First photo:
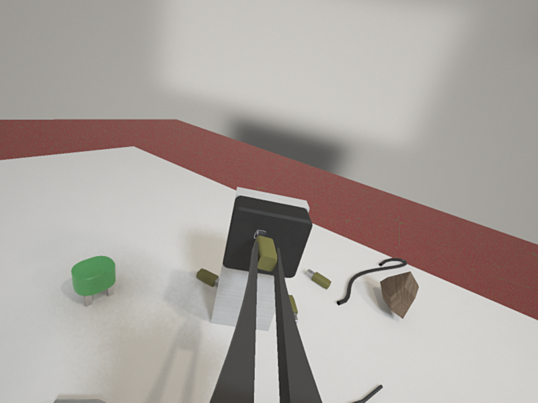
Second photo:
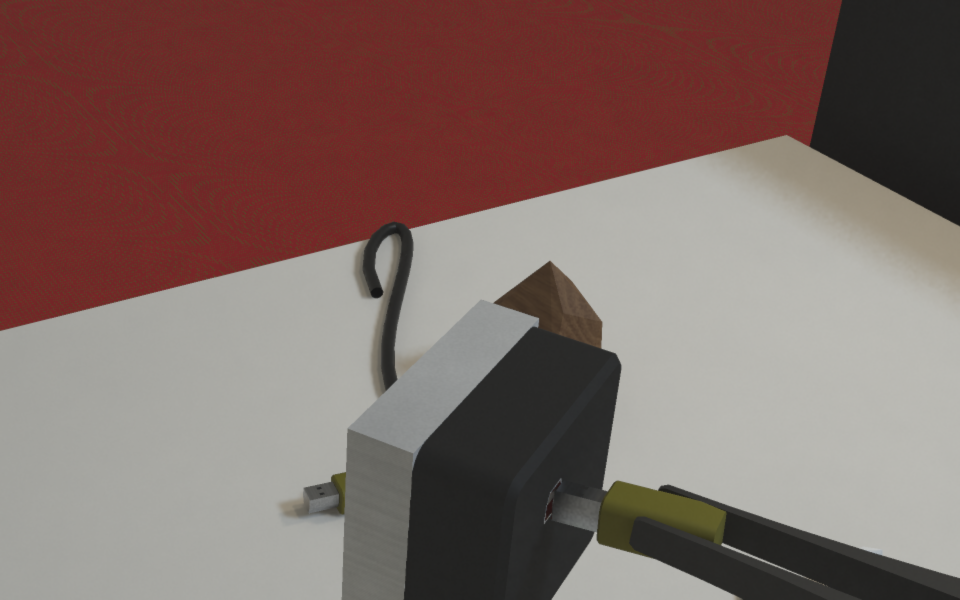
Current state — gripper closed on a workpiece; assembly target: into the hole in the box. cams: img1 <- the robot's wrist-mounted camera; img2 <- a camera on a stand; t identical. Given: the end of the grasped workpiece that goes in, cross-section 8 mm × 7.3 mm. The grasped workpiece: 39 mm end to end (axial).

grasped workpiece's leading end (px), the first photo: (261, 235)
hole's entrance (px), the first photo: (260, 234)
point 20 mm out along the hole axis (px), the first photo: (260, 249)
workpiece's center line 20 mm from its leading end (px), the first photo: (264, 248)
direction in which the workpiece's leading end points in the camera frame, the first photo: [-0.10, -0.36, 0.93]
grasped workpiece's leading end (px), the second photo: (557, 498)
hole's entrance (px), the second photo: (553, 499)
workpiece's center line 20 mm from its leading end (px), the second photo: (639, 520)
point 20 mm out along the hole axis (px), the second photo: (632, 529)
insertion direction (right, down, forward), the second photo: [-0.89, -0.29, 0.35]
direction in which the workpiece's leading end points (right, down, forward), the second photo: [-0.92, -0.20, 0.34]
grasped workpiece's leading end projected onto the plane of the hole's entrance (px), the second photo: (555, 497)
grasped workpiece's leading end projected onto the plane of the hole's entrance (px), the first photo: (261, 235)
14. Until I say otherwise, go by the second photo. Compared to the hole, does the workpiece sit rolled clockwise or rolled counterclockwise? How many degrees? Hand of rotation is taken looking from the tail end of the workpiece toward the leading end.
7° clockwise
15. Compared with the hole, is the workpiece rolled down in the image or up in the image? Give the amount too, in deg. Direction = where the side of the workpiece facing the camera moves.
7° up
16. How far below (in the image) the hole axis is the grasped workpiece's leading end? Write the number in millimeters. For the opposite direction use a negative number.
-0.5
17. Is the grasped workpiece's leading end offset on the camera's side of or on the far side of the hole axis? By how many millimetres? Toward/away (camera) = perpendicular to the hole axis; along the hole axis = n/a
1.1 mm to the far side
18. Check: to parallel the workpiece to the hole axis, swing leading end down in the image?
no
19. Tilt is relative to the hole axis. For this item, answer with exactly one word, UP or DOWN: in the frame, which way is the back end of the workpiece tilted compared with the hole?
UP
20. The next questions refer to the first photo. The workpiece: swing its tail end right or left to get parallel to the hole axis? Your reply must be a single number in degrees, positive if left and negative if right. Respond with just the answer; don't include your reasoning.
5
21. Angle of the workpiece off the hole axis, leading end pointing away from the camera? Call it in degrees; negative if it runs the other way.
3
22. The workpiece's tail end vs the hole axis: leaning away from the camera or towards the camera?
towards
